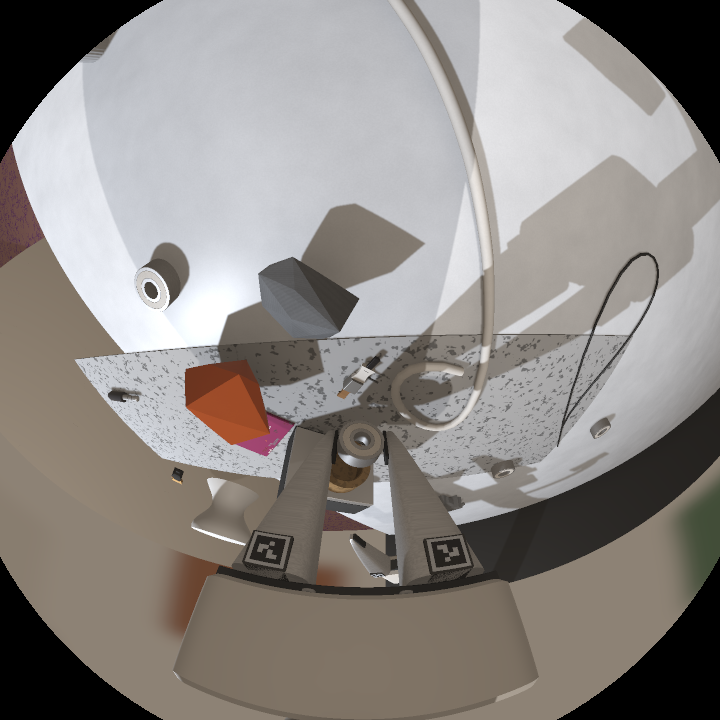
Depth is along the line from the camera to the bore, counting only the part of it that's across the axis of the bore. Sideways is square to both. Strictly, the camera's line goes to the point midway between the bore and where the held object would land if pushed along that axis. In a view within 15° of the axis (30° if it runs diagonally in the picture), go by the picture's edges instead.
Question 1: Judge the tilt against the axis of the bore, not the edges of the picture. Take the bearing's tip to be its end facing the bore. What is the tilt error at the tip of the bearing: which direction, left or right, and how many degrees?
Right, 11°
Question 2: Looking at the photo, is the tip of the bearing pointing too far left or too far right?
It's pointing too far right.
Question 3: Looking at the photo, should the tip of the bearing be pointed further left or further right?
It should be pointed further left.
